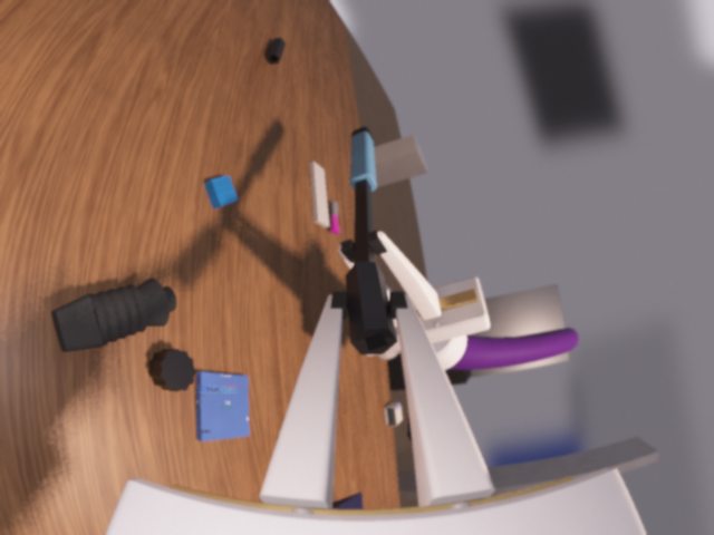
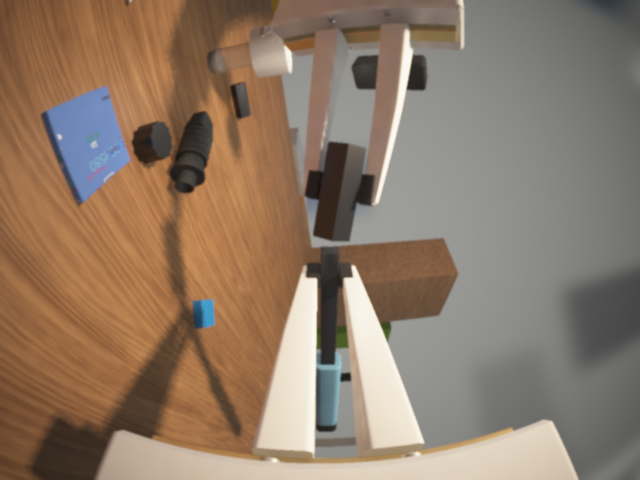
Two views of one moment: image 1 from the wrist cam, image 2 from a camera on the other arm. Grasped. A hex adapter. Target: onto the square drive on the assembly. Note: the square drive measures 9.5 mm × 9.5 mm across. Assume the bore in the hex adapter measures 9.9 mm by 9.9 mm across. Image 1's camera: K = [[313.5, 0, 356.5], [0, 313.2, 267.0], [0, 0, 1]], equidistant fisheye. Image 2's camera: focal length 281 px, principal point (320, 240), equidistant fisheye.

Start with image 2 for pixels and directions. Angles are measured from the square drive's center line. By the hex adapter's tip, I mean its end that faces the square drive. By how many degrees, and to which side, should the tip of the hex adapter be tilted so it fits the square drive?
9° to the right

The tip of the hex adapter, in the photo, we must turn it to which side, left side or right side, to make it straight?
right

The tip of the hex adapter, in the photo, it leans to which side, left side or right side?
left

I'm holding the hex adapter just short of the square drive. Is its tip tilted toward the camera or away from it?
Toward the camera.

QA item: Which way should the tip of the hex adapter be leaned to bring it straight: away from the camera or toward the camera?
The tip should be leaned 9° away from the camera.

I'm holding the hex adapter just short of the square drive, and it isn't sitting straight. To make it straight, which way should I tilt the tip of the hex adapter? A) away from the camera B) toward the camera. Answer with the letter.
A
